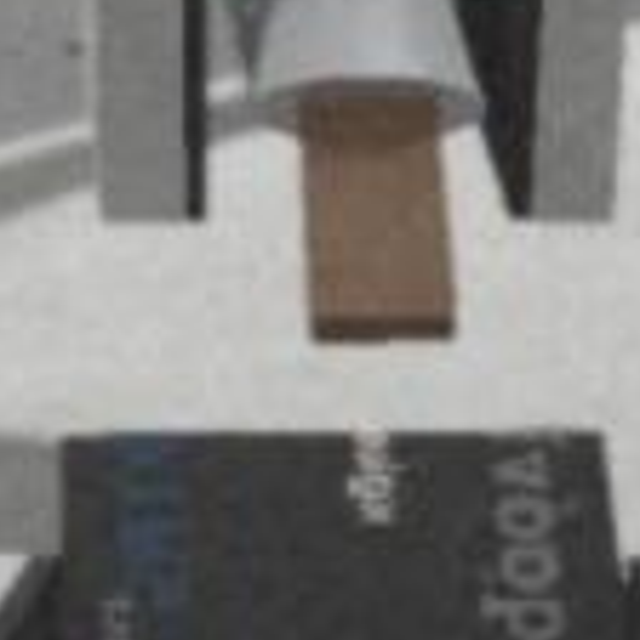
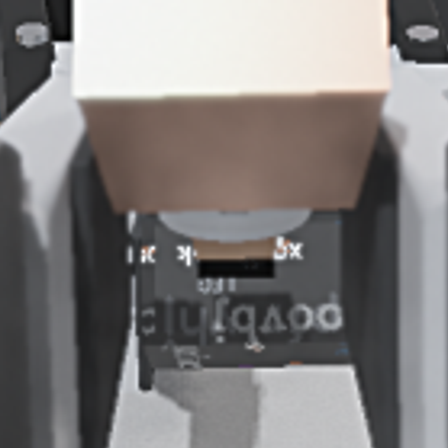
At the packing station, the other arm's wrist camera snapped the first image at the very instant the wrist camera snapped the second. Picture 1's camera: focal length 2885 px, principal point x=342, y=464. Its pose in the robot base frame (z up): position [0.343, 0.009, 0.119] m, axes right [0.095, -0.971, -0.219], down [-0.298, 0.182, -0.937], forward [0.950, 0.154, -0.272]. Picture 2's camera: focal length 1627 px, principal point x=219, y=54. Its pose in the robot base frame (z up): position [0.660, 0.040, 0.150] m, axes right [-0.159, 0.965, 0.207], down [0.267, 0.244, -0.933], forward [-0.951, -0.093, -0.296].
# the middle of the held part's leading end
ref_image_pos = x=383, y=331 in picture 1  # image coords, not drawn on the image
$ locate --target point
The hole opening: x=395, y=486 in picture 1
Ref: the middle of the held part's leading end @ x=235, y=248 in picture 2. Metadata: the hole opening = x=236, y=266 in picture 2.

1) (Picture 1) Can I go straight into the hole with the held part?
Yes. It's lined up and straight, so slide it straight in.

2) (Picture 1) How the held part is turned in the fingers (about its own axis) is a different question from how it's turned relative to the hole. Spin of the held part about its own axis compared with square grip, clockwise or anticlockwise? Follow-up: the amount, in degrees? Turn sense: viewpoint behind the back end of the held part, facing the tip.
0 degrees

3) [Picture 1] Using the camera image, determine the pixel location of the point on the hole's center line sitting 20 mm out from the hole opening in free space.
x=375, y=223

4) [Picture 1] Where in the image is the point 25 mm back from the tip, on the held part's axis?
x=361, y=34

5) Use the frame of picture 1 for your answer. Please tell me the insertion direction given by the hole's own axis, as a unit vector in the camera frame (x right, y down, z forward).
[0.05, 0.78, -0.63]

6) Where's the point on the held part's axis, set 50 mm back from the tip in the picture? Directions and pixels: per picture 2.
x=232, y=121

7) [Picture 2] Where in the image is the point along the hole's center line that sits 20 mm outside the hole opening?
x=235, y=230

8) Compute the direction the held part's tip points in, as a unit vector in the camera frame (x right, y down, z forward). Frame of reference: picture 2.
[0.01, 0.31, 0.95]

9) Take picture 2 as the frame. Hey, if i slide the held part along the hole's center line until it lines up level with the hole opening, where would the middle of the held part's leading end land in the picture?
x=235, y=268

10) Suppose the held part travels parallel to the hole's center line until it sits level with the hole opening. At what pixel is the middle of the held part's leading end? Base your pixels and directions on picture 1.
x=395, y=487
